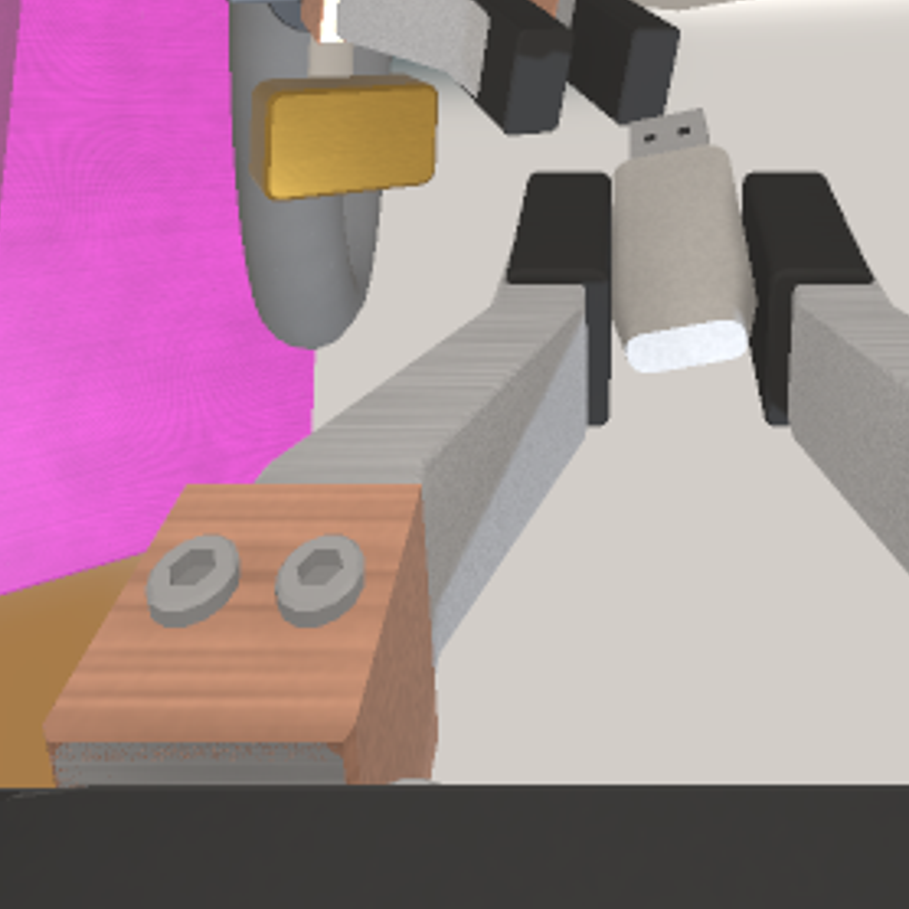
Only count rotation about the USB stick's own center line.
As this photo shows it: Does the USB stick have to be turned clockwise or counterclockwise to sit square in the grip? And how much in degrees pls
14 deg clockwise
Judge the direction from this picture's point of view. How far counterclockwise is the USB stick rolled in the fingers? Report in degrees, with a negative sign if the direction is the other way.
14
